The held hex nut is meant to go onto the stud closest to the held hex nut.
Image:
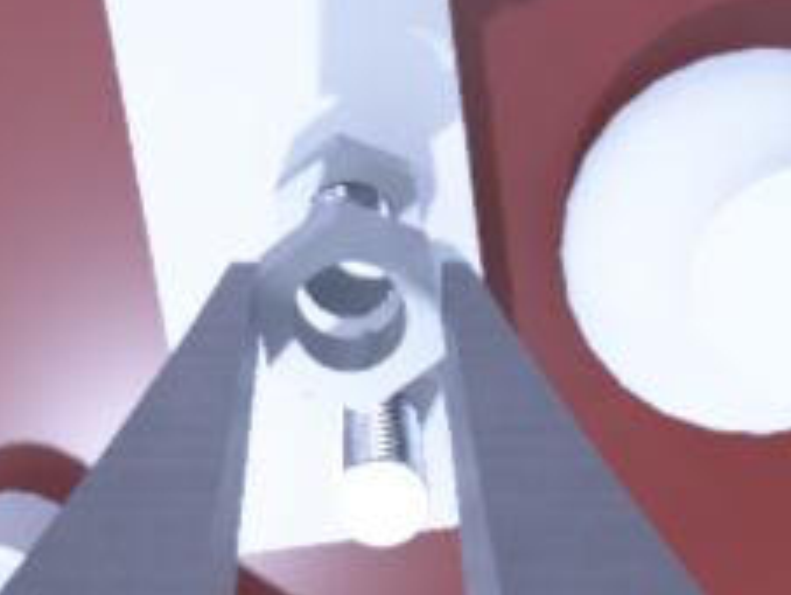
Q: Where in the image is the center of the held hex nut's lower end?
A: [349, 287]

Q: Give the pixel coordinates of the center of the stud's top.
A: [348, 273]

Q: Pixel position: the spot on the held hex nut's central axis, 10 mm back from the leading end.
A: [349, 317]

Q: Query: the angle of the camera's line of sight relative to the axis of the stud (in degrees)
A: 18°

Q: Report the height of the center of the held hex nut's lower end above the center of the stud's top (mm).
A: 1 mm

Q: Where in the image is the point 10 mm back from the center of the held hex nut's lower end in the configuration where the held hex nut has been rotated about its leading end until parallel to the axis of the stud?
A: [349, 317]

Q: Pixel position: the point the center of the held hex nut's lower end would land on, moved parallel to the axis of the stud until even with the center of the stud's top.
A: [349, 284]

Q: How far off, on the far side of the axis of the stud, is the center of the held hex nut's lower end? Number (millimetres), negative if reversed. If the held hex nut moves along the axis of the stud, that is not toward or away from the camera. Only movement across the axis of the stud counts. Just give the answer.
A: 1

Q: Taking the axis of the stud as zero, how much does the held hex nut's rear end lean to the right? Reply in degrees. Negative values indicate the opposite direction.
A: 0

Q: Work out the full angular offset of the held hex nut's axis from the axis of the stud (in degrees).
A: 0°
